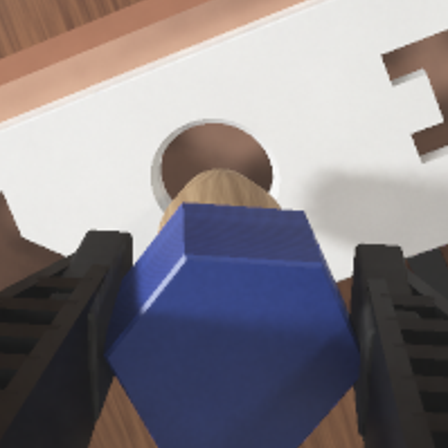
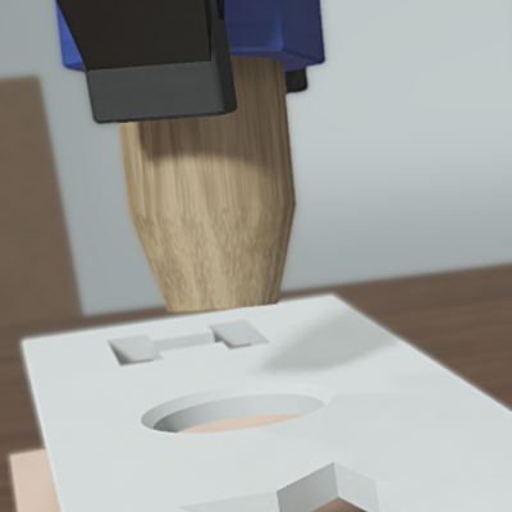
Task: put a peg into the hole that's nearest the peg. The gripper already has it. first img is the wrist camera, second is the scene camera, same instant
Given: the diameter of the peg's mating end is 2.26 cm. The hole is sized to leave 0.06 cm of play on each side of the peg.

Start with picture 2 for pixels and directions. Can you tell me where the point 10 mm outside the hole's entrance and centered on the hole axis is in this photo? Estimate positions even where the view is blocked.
(227, 336)
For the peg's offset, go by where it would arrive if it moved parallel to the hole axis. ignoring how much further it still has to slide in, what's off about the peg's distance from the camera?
it's too far
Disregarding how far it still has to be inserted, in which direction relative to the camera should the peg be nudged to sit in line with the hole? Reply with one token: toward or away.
toward
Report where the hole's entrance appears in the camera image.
(238, 406)
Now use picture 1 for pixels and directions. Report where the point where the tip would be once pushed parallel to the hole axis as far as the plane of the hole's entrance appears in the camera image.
(225, 177)
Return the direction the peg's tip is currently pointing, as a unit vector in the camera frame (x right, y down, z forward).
[-0.12, -0.32, 0.94]
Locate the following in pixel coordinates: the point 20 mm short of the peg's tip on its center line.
(226, 256)
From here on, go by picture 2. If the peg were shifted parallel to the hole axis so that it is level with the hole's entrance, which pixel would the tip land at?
(238, 402)
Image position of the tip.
(223, 307)
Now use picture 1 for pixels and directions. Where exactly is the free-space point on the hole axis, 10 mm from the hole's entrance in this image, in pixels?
(209, 199)
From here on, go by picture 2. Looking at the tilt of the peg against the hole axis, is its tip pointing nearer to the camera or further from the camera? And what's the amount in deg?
8° nearer
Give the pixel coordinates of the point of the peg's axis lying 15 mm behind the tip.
(212, 198)
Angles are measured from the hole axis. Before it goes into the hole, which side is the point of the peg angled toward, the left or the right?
It's angled toward the left.
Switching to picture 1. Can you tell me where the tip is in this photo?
(219, 205)
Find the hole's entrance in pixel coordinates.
(215, 179)
